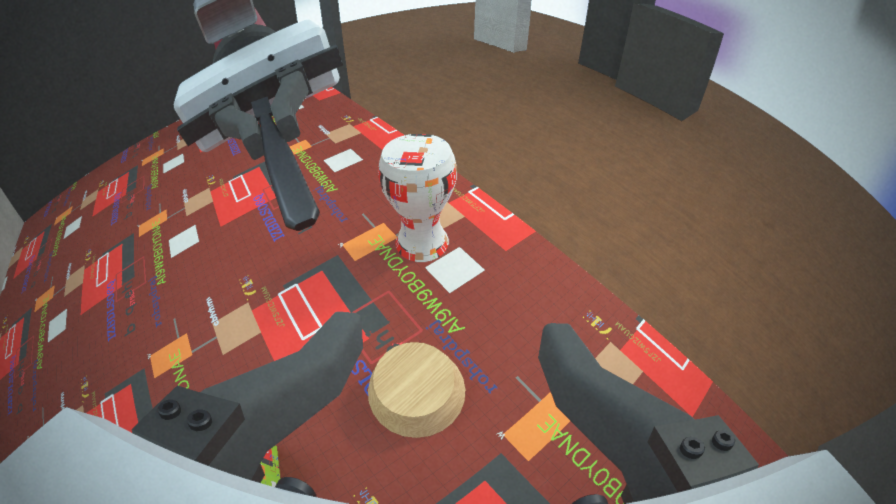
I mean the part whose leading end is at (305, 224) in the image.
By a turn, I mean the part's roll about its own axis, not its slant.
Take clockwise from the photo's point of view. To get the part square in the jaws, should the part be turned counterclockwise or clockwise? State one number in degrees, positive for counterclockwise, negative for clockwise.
9
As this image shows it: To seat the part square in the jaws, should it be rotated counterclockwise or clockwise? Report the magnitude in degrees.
9° counterclockwise
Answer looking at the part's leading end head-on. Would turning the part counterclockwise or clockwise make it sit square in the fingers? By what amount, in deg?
9° counterclockwise
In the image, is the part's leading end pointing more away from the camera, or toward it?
toward
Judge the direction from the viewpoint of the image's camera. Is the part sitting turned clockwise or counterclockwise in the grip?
clockwise
